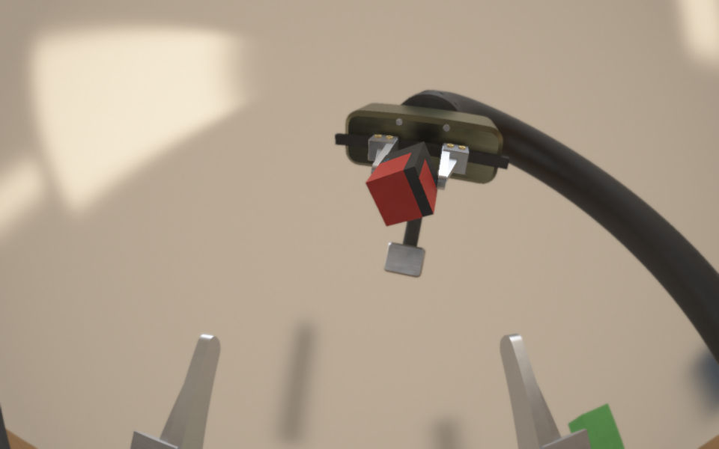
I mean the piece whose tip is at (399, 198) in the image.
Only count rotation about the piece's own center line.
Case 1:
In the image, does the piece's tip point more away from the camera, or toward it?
toward
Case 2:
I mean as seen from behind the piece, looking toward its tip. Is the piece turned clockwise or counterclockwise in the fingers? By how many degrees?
clockwise, 27 deg
